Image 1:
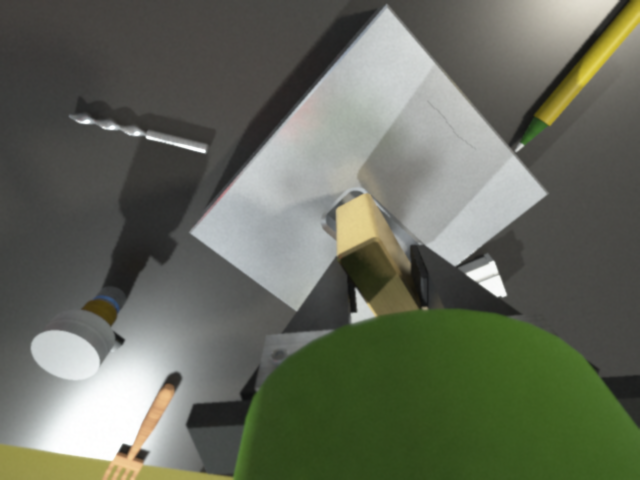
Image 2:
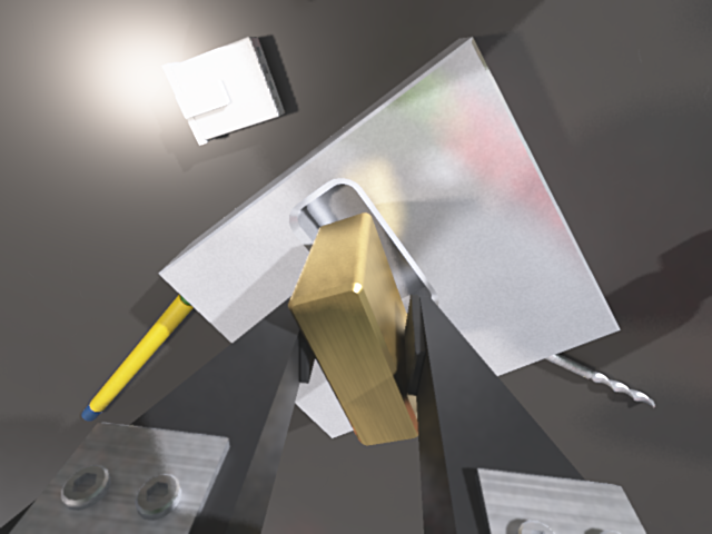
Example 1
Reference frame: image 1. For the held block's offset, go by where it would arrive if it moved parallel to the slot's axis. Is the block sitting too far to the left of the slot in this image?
Yes

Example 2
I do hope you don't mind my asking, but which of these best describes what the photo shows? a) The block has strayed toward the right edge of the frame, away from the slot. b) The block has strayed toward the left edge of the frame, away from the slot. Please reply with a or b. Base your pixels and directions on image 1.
b

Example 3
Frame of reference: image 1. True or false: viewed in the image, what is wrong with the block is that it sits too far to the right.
False

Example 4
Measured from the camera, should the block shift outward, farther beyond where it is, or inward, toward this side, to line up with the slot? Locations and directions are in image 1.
Outward

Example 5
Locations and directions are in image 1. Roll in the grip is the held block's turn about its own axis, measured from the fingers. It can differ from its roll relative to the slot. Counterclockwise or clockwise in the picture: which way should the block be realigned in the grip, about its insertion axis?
clockwise

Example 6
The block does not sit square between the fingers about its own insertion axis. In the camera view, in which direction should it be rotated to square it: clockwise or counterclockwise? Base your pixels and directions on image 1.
Clockwise

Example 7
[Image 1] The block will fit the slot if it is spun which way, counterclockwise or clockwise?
counterclockwise

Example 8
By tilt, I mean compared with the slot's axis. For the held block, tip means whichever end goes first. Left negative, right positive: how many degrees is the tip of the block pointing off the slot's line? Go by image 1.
2°

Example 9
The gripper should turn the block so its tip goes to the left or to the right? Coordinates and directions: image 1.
So the tip goes to the left.
